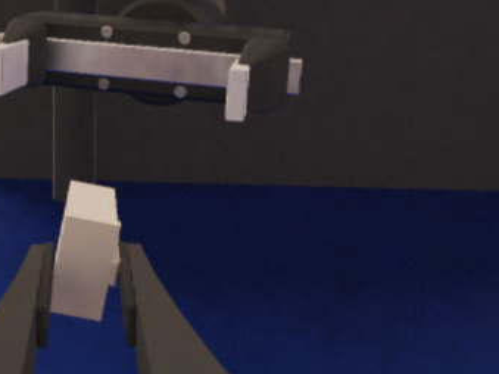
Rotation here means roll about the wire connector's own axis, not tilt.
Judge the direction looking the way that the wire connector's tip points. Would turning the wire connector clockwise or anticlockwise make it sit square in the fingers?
anticlockwise

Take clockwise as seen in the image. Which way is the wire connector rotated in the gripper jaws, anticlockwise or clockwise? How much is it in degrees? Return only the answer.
clockwise, 11°

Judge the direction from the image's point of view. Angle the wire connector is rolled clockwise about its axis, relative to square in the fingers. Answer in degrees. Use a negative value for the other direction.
11
